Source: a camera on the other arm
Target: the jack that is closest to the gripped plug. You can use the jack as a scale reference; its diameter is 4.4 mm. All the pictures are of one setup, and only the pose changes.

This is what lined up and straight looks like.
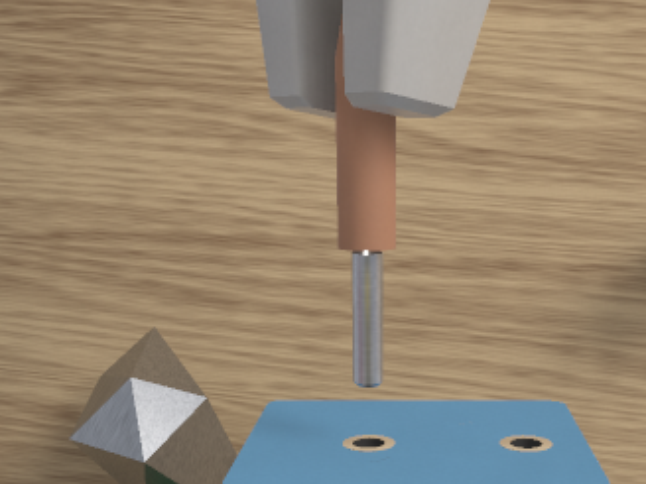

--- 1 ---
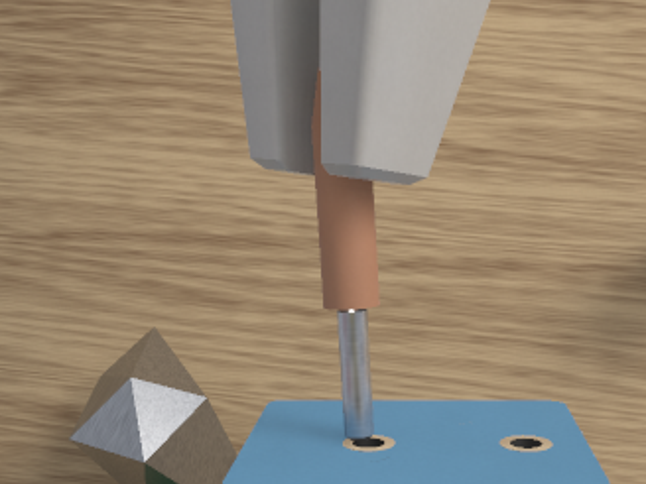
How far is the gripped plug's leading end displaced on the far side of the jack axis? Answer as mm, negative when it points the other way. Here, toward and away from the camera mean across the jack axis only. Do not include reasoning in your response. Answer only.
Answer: 1.5
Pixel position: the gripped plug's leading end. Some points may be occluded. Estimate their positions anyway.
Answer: [359, 438]

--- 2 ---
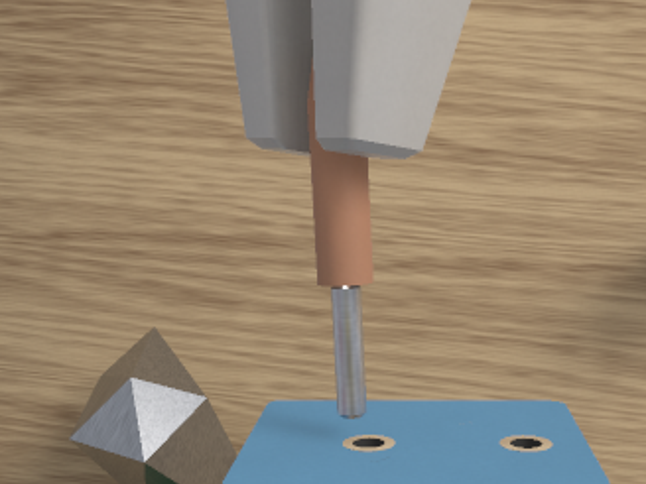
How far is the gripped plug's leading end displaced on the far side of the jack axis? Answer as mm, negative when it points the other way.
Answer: 2.4
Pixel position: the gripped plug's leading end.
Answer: [352, 416]

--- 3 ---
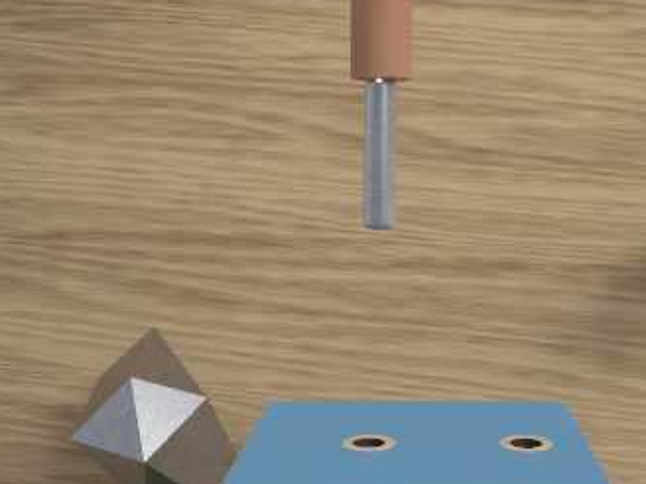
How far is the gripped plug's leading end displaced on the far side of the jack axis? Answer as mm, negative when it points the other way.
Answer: -2.1
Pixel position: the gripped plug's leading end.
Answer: [379, 229]

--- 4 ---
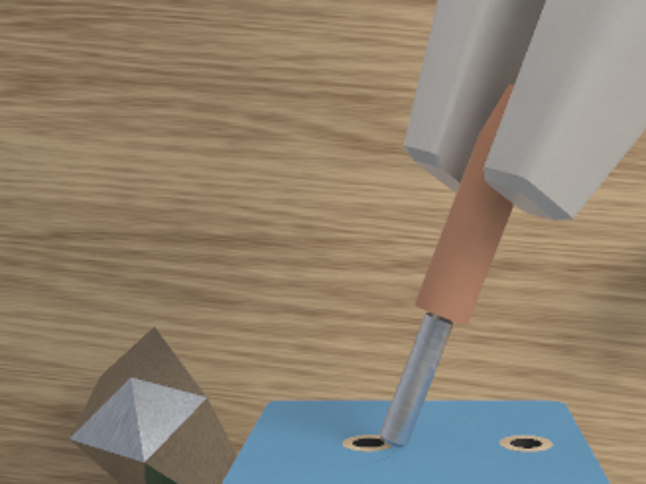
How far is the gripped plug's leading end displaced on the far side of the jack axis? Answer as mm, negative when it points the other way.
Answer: -2.3
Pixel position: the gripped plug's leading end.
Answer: [391, 443]

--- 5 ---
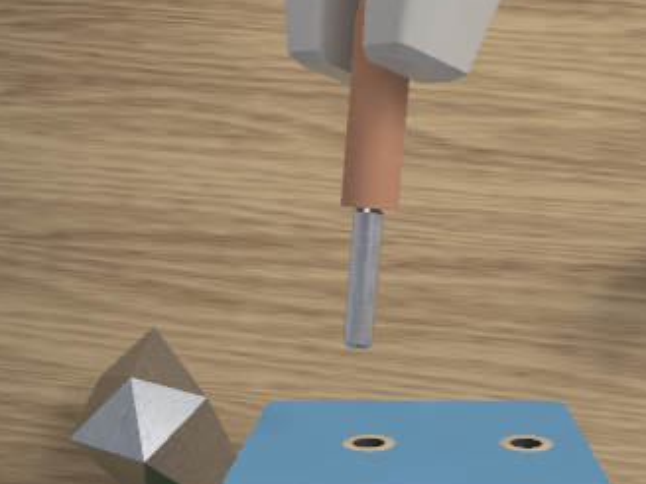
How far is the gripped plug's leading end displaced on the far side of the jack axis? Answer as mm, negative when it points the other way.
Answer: 0.6
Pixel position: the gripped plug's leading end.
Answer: [357, 347]

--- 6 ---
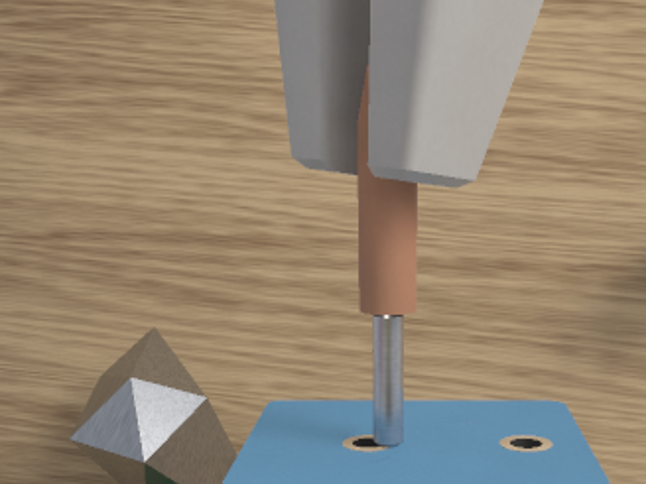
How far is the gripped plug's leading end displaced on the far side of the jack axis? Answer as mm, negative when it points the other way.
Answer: -1.1
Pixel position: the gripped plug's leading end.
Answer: [388, 444]

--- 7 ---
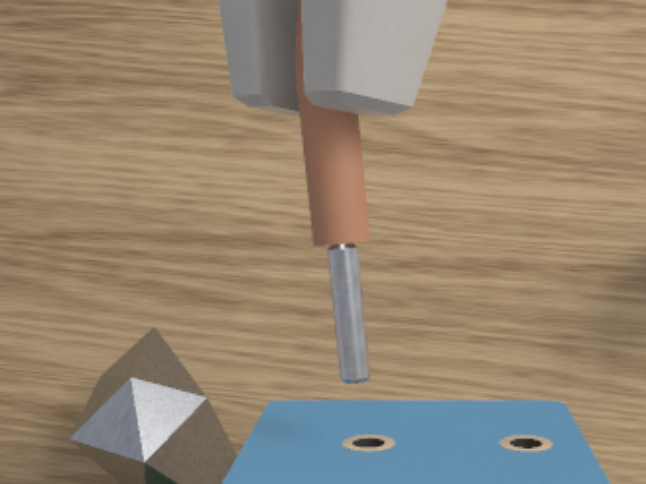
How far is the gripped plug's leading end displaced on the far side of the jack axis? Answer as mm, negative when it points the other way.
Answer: -0.5
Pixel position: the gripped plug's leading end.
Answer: [356, 381]
